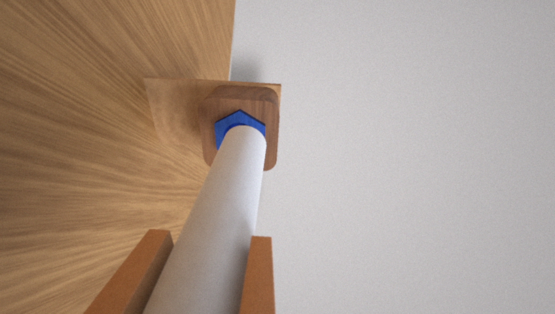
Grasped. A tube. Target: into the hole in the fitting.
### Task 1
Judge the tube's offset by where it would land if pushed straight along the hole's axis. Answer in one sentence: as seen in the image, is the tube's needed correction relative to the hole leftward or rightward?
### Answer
Its needed correction is leftward.

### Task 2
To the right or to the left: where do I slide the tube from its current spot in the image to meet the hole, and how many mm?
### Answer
To the left, 3.4 mm

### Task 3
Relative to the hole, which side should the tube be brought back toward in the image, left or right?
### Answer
Left

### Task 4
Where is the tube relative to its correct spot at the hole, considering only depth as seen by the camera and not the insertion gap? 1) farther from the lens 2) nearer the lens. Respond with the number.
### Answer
2

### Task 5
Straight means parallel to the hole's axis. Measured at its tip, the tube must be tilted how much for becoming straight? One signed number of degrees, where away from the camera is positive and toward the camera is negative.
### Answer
+5°

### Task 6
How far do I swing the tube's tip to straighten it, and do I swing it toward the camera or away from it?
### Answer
5°, away from the camera
